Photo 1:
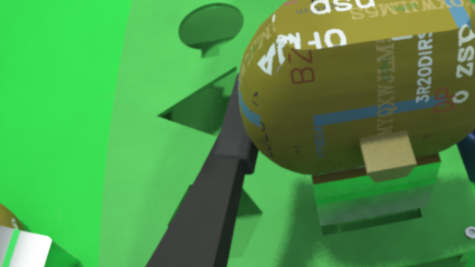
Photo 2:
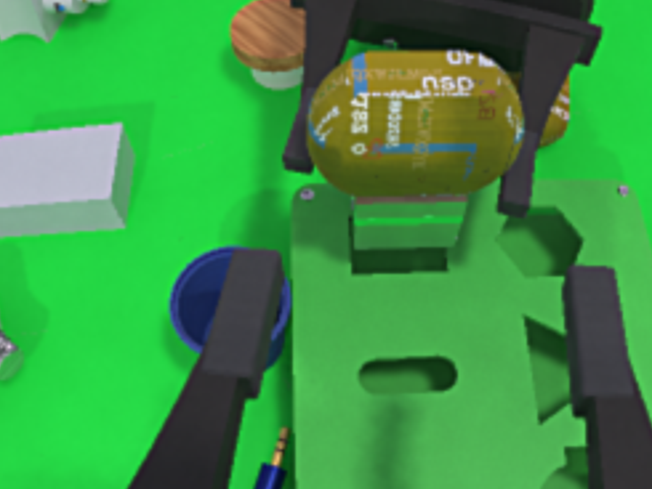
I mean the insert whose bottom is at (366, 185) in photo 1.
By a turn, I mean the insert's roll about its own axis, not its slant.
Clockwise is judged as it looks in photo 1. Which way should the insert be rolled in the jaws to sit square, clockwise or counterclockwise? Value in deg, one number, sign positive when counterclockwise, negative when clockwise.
-15
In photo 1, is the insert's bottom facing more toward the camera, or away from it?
Away
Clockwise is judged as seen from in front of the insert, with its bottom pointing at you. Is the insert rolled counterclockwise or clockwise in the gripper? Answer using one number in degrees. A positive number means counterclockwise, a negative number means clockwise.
-15
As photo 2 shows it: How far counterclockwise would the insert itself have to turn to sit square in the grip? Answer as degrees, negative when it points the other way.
-15
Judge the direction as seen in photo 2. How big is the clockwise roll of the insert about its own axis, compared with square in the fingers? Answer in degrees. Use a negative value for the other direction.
-15
